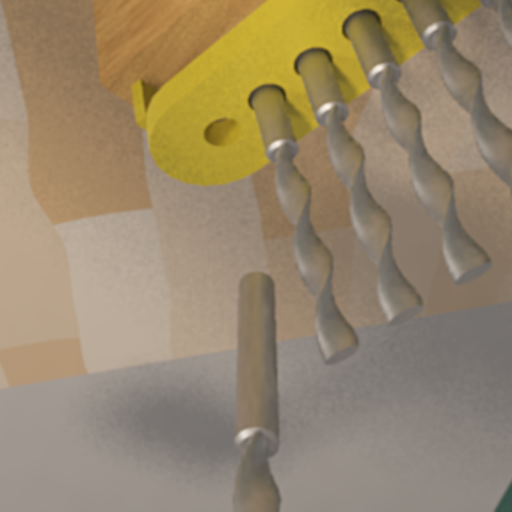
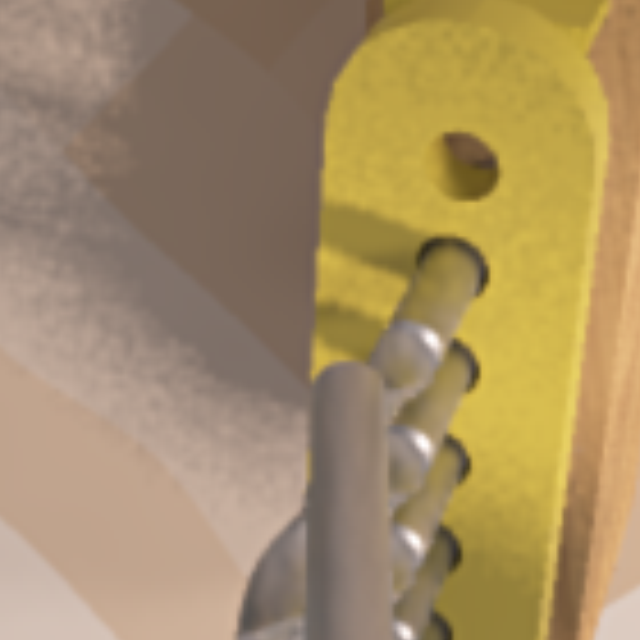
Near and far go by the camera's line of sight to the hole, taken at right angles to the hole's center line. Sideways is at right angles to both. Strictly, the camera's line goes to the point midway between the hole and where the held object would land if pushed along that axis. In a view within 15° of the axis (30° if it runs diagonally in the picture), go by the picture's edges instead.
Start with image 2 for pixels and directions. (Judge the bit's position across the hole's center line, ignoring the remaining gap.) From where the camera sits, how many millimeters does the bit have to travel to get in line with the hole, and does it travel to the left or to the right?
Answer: 0.7 mm, to the left
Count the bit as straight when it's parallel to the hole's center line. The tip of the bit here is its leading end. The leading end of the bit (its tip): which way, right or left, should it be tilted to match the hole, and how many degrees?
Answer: Right, 18°
